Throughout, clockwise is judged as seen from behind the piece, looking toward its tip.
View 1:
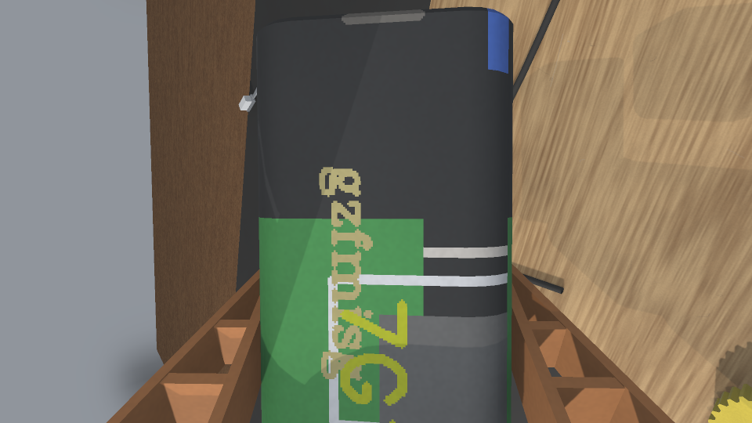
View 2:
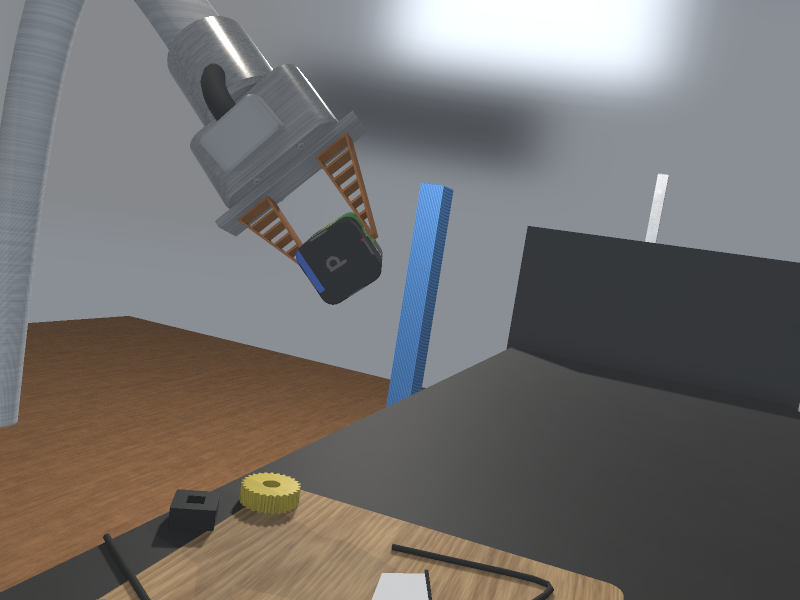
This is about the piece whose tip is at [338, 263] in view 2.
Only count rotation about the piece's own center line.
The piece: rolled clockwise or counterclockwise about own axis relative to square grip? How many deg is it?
counterclockwise, 5.0 degrees
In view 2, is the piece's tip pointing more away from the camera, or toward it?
toward
